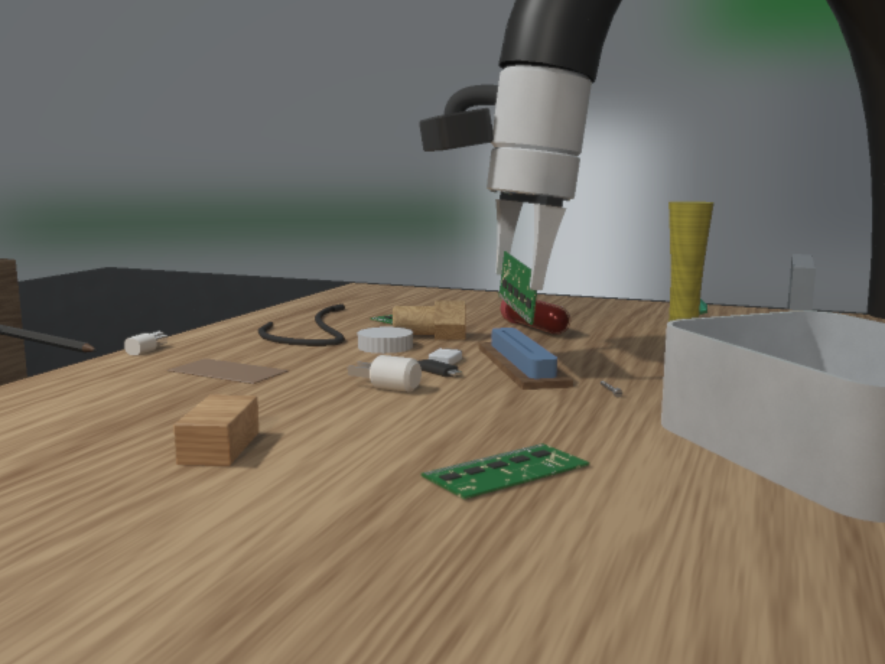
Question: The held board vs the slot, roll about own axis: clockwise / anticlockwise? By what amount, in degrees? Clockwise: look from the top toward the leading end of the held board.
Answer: anticlockwise, 2°
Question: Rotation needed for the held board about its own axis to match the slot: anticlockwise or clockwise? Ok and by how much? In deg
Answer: clockwise, 2°
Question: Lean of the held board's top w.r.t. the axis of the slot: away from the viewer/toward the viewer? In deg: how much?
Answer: toward, 4°
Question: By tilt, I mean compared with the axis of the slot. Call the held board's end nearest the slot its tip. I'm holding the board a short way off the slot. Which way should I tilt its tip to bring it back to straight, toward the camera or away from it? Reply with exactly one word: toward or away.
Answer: toward
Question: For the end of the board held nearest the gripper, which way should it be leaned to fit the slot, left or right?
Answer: left
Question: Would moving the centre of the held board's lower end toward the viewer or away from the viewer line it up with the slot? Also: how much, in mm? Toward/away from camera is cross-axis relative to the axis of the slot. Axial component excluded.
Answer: Unclear from this view: somewhere between 6.0 mm toward and 16.0 mm away. A closer look or another angle would help.
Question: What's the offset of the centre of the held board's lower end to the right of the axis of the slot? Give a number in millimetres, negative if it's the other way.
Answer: -2.2
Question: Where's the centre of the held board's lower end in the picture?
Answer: [514, 309]
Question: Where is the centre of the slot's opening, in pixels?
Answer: [517, 341]
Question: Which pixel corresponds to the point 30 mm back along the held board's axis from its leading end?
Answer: [520, 268]
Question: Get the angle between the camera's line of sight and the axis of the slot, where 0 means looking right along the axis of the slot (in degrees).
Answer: 78°
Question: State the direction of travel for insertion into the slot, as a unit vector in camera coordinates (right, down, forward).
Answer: [0.00, 0.98, 0.21]
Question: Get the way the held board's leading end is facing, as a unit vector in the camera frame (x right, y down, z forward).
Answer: [-0.10, 0.95, 0.28]
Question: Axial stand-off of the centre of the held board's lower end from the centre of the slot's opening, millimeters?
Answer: 24.4 mm
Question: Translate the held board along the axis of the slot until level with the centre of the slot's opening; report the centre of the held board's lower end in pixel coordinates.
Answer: [513, 343]
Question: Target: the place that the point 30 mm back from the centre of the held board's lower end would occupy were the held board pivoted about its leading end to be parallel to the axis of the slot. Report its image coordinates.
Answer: [515, 267]
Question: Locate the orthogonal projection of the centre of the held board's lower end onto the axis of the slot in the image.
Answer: [517, 308]
